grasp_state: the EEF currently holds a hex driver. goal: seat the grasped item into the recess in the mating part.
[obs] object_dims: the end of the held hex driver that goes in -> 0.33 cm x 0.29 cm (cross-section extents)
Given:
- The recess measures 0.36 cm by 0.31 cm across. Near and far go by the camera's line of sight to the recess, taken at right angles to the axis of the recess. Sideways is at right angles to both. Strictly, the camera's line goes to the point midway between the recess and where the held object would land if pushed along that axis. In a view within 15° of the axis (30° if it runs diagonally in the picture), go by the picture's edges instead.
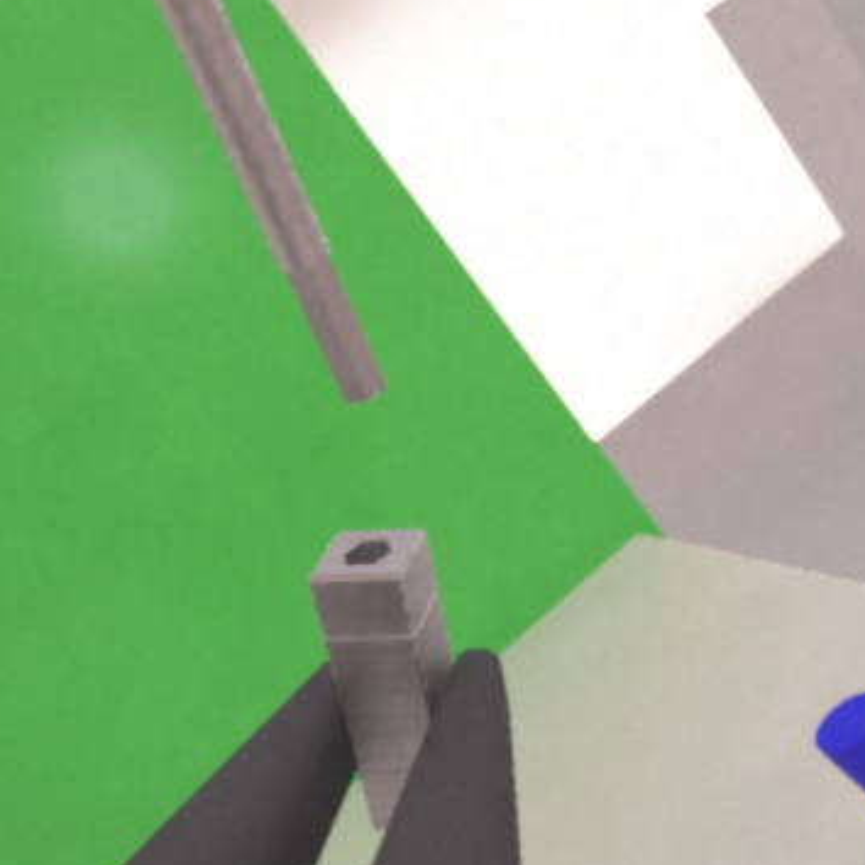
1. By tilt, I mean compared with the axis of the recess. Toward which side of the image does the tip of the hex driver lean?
Right

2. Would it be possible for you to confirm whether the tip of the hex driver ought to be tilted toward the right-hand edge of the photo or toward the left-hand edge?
It ought to be tilted toward the left-hand edge.

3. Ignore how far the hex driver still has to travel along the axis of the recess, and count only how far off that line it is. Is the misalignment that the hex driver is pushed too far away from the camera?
No

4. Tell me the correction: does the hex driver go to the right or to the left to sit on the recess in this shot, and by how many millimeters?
To the left, 2.2 millimeters
